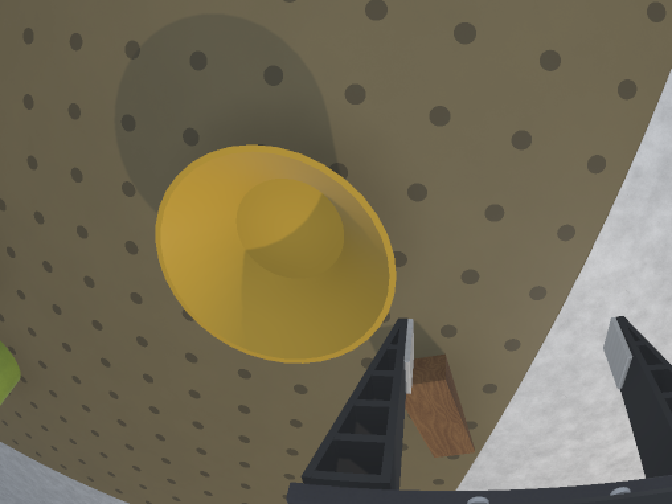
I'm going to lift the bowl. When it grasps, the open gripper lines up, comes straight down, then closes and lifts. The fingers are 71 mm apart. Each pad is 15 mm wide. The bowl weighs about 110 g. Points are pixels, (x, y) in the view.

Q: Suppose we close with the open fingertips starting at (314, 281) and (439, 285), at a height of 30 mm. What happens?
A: It swings in the fingers, since they grip too far from its center of mass.
